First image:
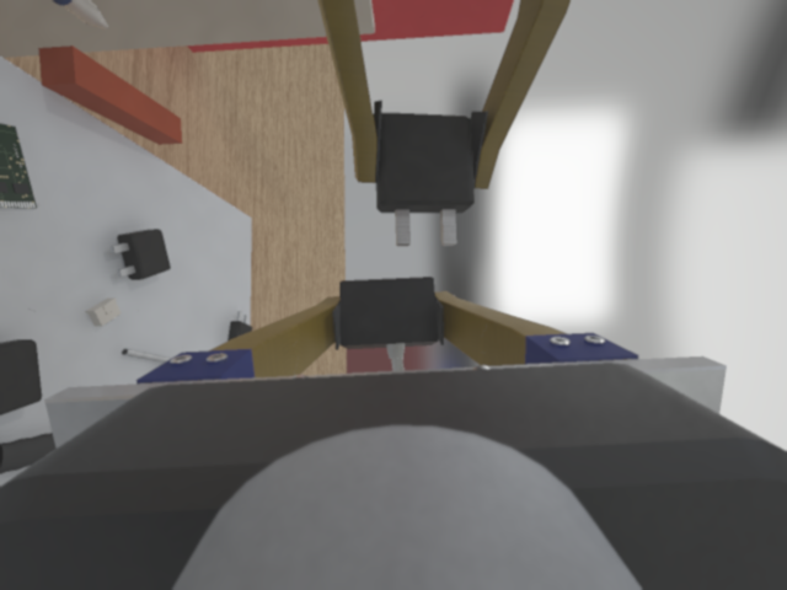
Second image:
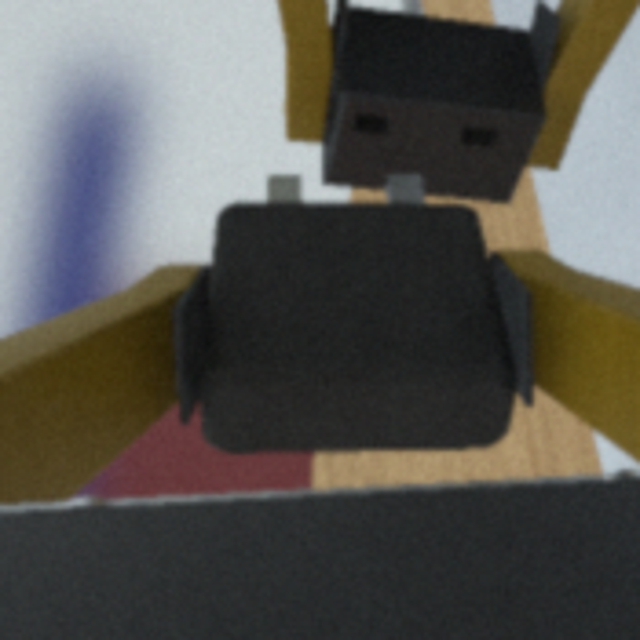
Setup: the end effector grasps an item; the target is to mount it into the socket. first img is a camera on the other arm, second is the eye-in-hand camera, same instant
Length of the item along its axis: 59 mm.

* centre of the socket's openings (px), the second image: (426, 130)
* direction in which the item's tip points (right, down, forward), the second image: [-0.07, -0.62, 0.78]
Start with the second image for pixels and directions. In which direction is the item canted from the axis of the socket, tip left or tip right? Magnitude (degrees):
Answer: 2 degrees left
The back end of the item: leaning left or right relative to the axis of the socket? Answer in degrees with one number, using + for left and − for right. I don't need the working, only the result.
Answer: -2
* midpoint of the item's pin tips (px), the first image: (426, 245)
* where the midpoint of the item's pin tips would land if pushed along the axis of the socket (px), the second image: (343, 121)
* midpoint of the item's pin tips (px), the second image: (344, 182)
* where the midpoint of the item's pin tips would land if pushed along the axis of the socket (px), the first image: (428, 279)
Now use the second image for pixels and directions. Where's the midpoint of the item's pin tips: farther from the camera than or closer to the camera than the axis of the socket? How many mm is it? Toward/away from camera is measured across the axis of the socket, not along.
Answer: 4.0 mm closer
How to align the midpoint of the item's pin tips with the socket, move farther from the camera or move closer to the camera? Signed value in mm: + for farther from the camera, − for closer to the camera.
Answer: 4.0
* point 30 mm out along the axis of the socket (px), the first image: (389, 220)
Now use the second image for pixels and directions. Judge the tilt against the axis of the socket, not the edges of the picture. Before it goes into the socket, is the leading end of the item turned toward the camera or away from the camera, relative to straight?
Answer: away
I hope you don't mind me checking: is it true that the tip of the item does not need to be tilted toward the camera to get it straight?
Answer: No
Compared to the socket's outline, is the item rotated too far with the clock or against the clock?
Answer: against
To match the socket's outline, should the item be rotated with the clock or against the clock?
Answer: with
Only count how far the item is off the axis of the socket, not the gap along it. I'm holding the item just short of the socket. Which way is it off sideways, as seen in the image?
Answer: Left.
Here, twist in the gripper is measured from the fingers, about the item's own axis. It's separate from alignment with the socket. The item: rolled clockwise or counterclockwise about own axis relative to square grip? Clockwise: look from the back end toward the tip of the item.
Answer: clockwise
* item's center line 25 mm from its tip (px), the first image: (424, 192)
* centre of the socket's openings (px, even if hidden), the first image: (392, 281)
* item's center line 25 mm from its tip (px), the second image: (350, 267)
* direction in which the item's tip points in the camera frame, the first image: [0.04, 1.00, -0.02]
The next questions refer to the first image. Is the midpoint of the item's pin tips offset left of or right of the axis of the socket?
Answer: right
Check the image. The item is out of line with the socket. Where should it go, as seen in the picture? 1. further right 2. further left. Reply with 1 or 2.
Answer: 2
